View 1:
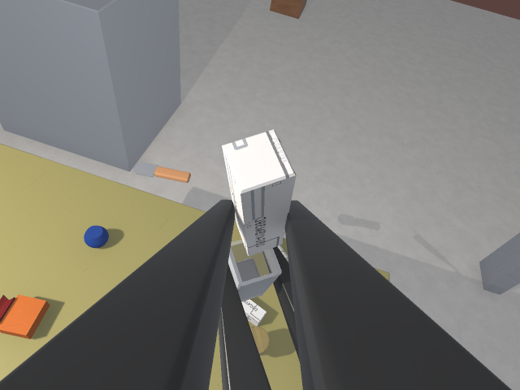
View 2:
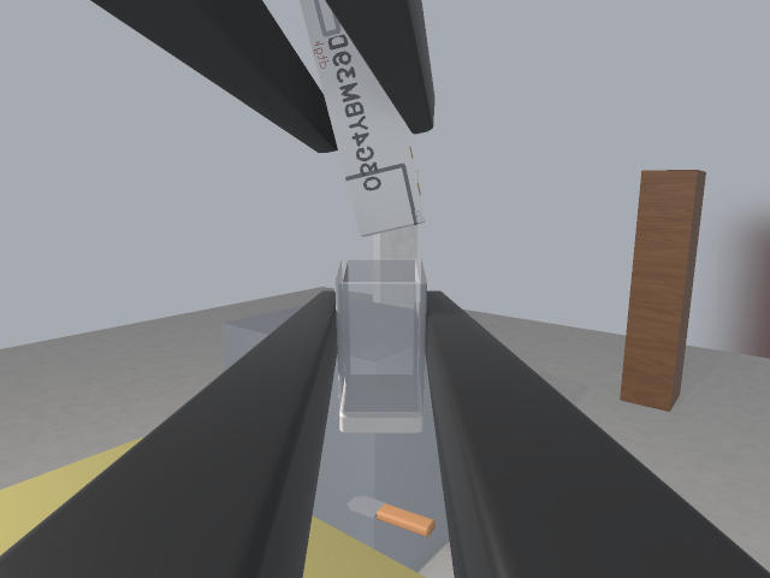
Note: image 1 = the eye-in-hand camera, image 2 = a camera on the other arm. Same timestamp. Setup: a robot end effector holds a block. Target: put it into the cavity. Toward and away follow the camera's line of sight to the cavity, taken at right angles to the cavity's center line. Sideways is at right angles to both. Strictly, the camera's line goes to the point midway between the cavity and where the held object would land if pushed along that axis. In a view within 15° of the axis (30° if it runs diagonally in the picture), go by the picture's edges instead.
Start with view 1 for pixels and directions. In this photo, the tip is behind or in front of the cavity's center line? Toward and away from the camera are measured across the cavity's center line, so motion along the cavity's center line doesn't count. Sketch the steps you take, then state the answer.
View 1: tip at (259, 234), cavity at (254, 258)
View 2: tip at (392, 222), cavity at (381, 270)
Let g be the gap along the axis, d the offset away from view 1's camera, and s the offset to the right in view 1
s ≈ -3.4 mm
In view 1 it looks 10.8 mm out along the axis: 0.38 g + 0.92 d + 0.02 s = 10.8
In view 2 it looks 12.6 mm out along the axis: 0.95 g + 0.21 d - 0.22 s = 12.6
Solving: g = 10.9 mm, d = 7.3 mm
=> Behind
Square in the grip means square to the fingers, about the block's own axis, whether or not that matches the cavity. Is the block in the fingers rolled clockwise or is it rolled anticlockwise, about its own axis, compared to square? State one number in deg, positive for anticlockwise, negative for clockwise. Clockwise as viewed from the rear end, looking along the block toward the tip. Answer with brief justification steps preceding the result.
Across its tip, its midline runs from (243, 240) to (274, 229)
Square in the fingers, that would run from (242, 234) to (275, 234)
So it's rolled about 21° anticlockwise
=> 21
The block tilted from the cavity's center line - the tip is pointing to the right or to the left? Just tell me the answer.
Right
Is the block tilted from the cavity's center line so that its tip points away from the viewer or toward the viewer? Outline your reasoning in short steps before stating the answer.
Tip at (259, 234)
50 mm back along its center line: (258, 189)
If it were straight, that would be at (288, 178)
The difference has a component of 21.6 px toward the viewer
At about 2.37 px/mm, that's 21.6 / 2.37 = 9.1 mm
Its rear end leans asin(9.1 / 50) = 10° that way, so its tip points away from the viewer
=> Away
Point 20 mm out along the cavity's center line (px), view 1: (262, 243)
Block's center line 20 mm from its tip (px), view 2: (375, 146)
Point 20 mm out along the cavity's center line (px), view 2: (381, 192)
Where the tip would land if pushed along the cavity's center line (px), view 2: (392, 262)
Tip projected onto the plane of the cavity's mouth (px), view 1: (254, 243)
